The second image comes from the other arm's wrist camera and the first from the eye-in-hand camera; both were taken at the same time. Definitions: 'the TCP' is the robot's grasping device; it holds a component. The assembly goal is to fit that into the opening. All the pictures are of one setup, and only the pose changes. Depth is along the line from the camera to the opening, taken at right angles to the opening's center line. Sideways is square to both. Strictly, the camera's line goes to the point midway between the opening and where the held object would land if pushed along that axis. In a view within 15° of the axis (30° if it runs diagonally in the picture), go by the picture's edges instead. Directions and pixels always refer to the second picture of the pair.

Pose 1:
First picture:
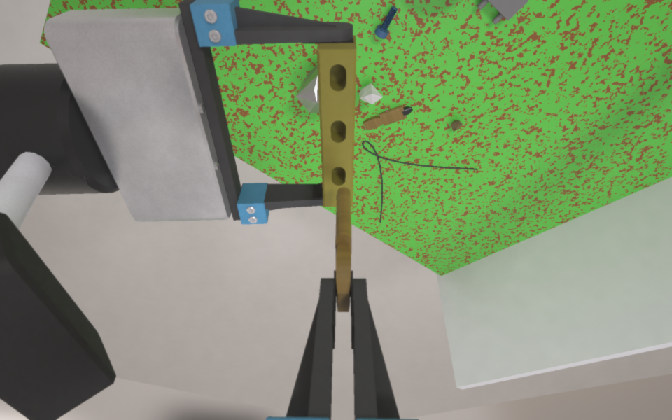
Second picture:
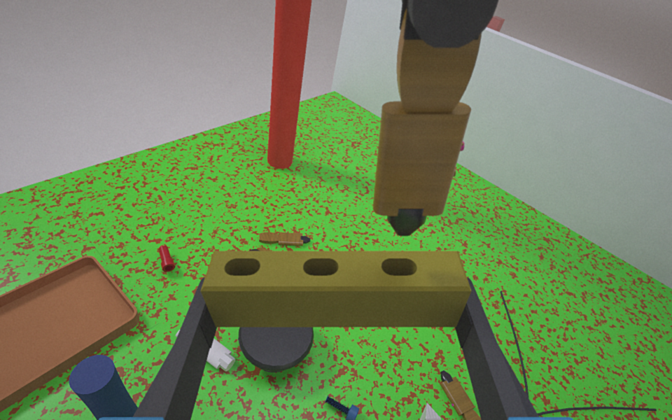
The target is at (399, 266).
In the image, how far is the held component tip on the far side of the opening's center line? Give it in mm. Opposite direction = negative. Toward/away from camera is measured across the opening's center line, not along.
2.9
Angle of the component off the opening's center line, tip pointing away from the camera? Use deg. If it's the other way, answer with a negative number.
0
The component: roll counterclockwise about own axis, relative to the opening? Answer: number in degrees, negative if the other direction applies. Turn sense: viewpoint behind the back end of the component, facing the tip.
0
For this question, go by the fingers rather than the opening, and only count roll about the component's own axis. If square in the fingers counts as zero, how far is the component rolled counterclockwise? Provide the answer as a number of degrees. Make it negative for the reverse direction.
0
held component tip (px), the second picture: (403, 232)

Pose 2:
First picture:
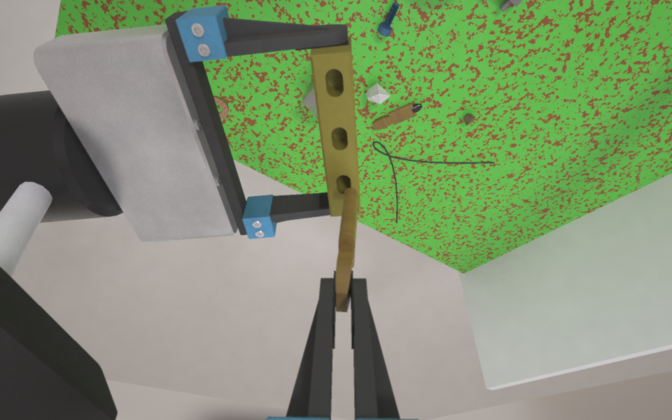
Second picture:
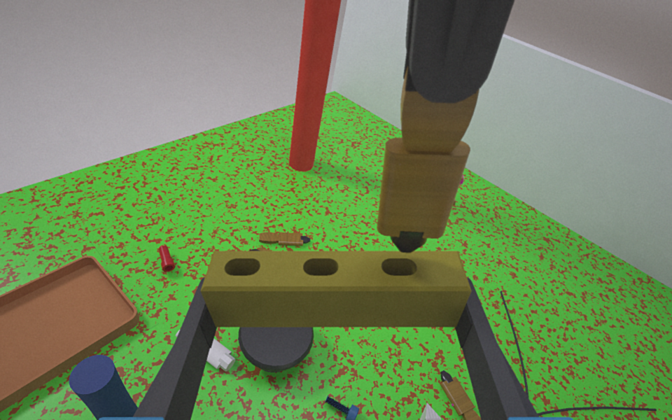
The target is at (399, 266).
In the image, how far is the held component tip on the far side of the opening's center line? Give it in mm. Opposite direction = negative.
4.9
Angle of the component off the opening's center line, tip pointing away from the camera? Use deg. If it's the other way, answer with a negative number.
4
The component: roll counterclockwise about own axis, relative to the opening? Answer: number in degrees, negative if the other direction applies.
-4
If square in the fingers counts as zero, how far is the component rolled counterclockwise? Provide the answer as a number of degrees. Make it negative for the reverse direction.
0
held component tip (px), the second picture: (405, 249)

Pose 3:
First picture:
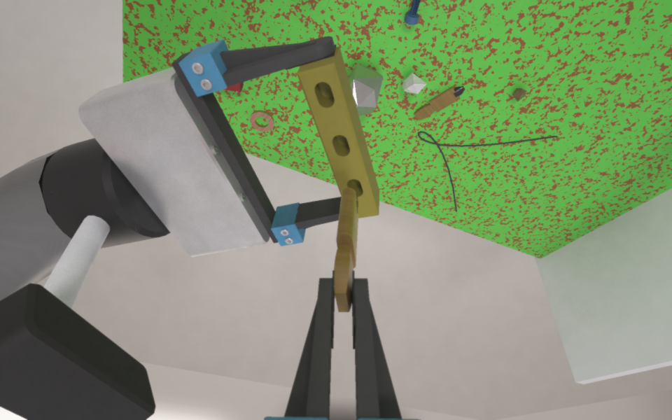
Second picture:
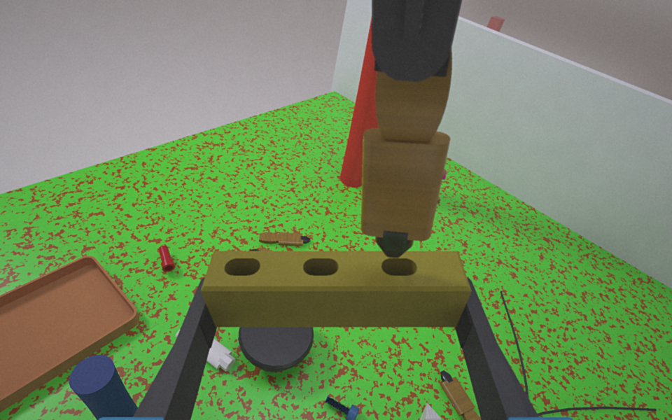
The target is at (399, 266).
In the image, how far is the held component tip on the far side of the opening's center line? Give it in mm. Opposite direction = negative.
-1.4
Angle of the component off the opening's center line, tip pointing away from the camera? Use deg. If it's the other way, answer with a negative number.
-2
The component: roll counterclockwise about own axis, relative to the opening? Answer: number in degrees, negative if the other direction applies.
-9
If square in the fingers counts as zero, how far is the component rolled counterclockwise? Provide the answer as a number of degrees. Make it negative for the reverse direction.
7
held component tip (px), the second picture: (392, 254)

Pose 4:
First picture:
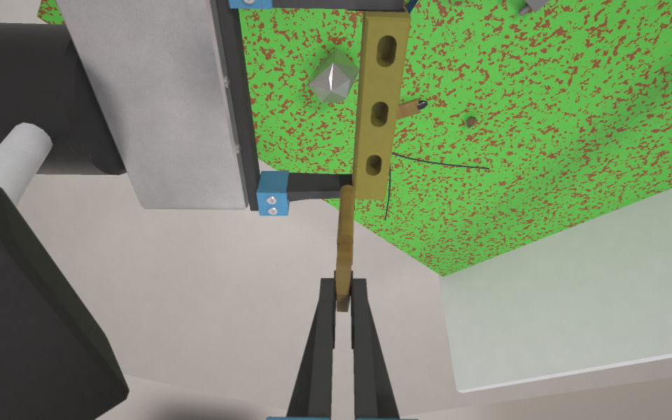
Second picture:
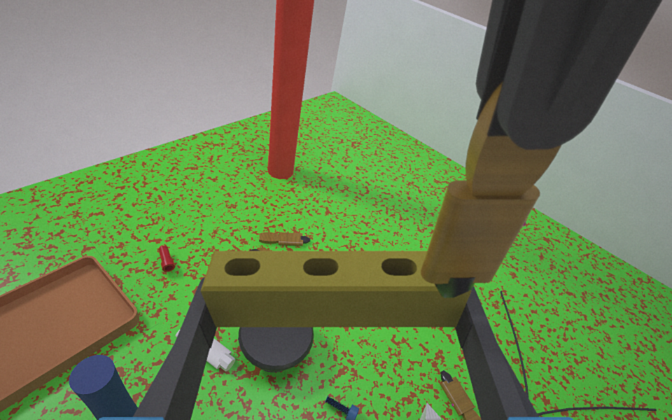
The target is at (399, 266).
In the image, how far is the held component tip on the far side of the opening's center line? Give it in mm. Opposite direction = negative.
-6.3
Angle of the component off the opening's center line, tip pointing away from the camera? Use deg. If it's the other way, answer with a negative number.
1
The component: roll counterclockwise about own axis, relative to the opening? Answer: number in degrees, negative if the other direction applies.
2
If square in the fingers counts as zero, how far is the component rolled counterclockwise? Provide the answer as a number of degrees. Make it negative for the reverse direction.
0
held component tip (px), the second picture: (448, 293)
